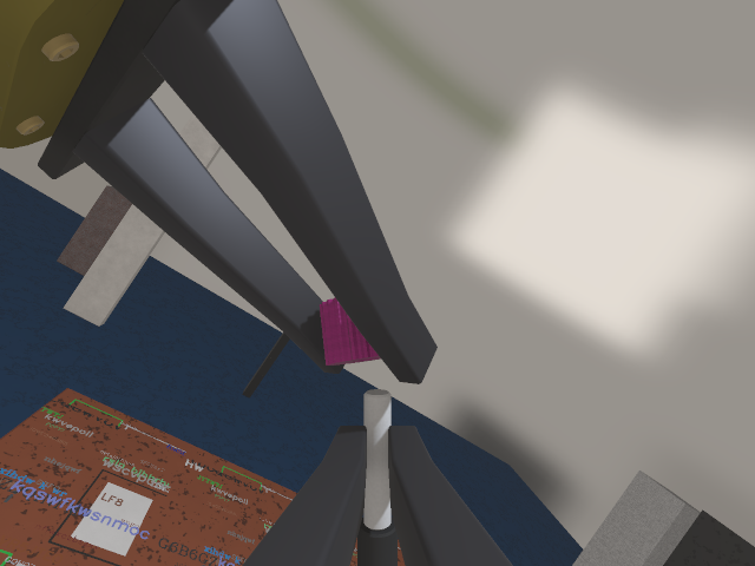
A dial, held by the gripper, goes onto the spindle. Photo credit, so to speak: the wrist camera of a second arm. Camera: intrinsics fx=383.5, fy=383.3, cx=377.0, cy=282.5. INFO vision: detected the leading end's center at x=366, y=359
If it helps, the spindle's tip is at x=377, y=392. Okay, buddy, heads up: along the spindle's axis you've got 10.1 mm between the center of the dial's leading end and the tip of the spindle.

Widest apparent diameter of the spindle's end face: 23 px
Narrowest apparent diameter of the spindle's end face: 6 px
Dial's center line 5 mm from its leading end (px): x=364, y=344
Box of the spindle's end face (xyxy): [366, 389, 388, 395]
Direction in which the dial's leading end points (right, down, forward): [0.14, 0.96, -0.23]
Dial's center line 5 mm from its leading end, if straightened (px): x=366, y=344
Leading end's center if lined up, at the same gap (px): x=377, y=360
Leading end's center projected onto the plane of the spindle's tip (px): x=366, y=391
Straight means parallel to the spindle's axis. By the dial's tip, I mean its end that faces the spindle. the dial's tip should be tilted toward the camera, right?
no
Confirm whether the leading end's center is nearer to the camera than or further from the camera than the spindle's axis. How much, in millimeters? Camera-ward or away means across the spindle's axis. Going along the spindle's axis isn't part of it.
Further, 1.4 mm
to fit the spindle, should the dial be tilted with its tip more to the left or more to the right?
left
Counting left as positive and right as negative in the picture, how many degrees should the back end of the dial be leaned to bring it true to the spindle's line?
-8.1°
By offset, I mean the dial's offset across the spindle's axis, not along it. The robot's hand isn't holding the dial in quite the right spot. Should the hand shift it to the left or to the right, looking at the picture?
It should shift it to the right.
